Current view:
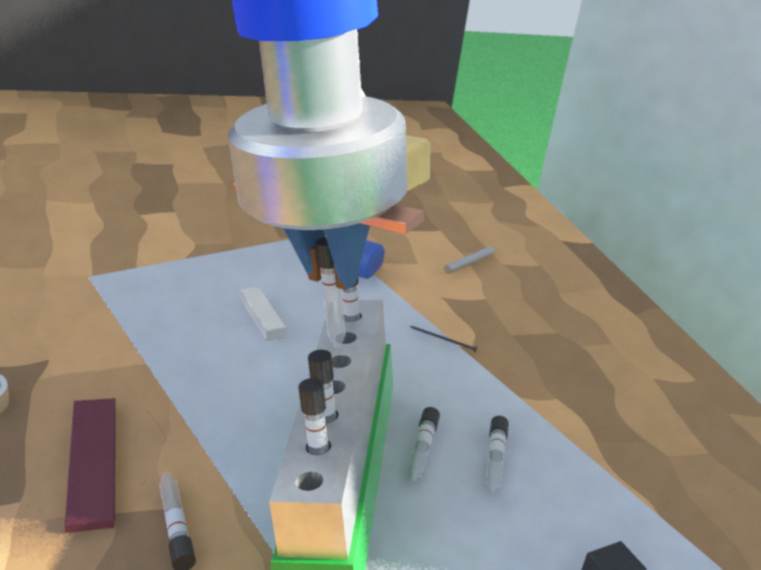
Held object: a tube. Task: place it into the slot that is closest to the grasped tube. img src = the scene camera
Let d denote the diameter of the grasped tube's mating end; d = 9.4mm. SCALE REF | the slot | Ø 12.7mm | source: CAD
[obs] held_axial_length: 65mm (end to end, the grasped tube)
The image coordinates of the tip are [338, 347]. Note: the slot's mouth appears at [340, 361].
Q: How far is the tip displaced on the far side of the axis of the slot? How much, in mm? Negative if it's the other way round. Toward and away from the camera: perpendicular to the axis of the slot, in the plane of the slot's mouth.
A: 1

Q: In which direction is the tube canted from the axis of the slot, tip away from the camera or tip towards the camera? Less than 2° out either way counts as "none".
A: none
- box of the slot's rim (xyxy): [328, 355, 351, 368]
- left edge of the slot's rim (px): [328, 362]
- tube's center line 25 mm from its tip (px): [333, 308]
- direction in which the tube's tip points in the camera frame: [0.07, 0.88, 0.47]
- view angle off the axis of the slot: 56°
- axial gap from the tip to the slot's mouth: 8 mm
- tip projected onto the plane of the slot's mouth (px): [339, 360]
